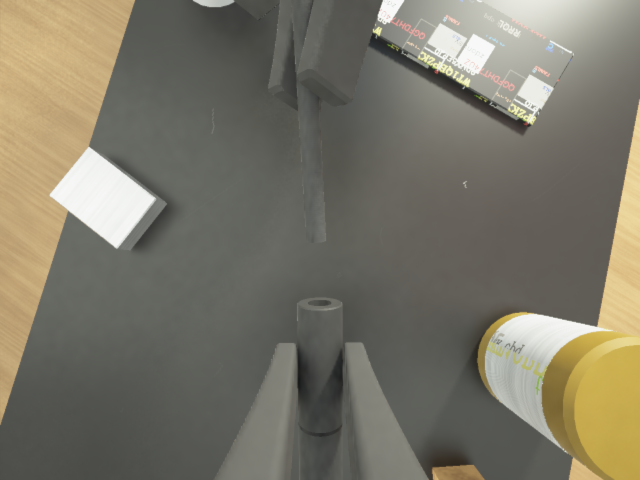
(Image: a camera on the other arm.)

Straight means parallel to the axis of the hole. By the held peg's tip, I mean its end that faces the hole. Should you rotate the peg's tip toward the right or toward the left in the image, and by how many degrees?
Toward the left, 3°
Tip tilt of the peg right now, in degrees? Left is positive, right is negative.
-3°
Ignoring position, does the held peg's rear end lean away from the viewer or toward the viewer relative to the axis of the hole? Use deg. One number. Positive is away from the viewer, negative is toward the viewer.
-7
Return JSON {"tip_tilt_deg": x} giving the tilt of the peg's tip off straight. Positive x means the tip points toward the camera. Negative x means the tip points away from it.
{"tip_tilt_deg": -7}
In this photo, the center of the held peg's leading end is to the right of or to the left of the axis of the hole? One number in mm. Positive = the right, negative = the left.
-1.0
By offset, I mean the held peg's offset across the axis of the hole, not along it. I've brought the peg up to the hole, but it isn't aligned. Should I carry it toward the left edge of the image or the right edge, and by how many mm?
The right edge, 1.0 mm
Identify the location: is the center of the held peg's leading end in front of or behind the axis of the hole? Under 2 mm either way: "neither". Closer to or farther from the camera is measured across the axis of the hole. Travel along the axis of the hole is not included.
neither
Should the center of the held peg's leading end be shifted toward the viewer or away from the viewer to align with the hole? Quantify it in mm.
toward, 1.0 mm
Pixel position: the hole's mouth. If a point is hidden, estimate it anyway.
[319, 302]
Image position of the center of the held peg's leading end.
[316, 240]
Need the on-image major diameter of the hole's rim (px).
24 px
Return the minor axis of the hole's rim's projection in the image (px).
6 px
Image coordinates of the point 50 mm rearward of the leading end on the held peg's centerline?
[306, 61]
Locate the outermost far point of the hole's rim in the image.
[319, 299]
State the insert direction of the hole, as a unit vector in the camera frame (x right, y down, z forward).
[0.01, 1.00, 0.08]
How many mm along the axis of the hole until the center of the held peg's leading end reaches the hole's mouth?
18.9 mm
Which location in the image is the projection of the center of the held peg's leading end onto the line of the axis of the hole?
[319, 241]
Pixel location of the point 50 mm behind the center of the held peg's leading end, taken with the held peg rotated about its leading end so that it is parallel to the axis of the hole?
[315, 69]
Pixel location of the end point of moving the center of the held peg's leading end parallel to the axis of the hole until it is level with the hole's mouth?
[316, 302]
